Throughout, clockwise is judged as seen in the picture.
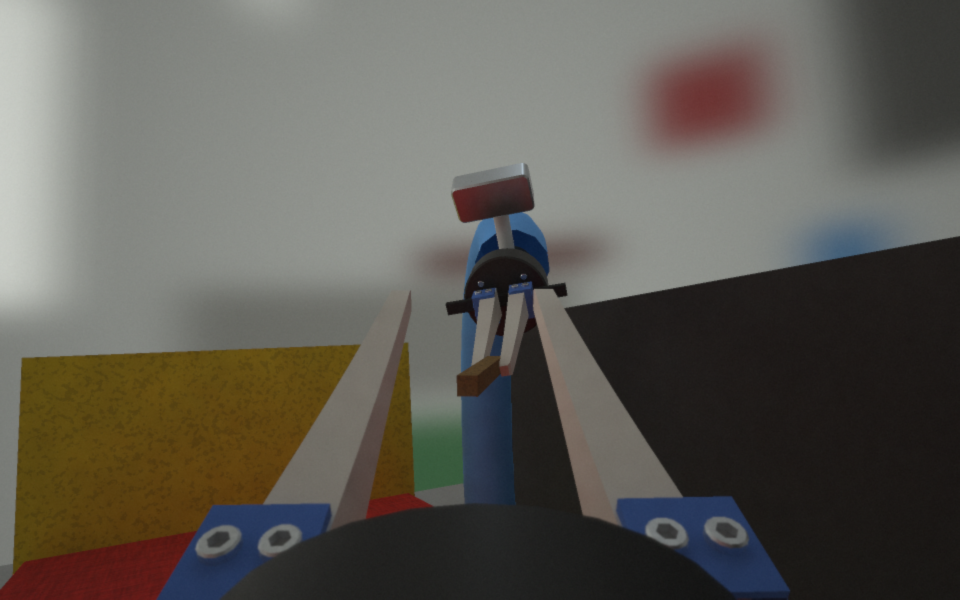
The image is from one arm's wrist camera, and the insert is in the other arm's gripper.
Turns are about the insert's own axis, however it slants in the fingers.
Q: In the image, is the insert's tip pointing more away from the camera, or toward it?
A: toward
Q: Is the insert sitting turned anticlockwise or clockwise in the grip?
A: clockwise
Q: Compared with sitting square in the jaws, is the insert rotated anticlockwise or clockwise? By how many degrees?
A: clockwise, 8°
